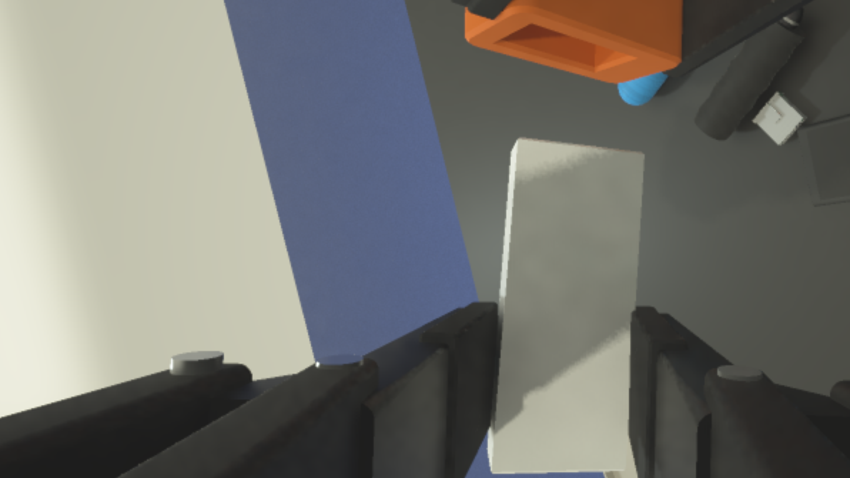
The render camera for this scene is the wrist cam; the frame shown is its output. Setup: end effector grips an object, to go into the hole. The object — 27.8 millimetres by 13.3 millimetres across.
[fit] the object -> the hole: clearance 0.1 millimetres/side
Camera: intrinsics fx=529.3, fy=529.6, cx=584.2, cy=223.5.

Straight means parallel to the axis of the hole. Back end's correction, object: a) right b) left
a

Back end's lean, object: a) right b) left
b

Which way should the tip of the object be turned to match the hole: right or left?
Left

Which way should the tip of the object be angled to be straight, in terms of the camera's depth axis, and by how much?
Toward the camera, 3°

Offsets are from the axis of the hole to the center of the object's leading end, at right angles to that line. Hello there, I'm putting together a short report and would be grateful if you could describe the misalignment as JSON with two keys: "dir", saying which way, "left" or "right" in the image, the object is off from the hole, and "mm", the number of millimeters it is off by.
{"dir": "right", "mm": 2.7}

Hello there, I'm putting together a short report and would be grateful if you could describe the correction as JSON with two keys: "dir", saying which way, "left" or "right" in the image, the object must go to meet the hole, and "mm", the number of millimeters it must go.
{"dir": "left", "mm": 2.7}

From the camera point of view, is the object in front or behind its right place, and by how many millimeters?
In front, 1.4 mm

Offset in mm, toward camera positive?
1.4 mm

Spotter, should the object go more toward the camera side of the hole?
No
